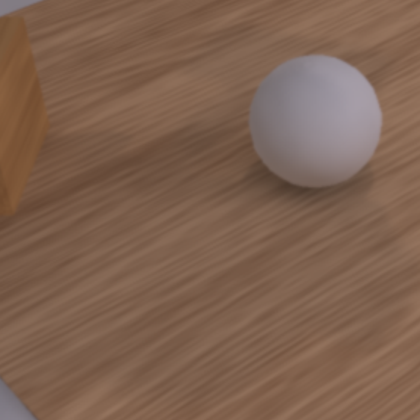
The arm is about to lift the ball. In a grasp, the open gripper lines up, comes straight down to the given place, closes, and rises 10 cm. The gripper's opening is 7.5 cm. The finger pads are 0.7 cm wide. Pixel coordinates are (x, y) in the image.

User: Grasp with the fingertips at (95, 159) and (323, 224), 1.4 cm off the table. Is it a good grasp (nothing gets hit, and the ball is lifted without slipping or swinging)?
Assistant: No
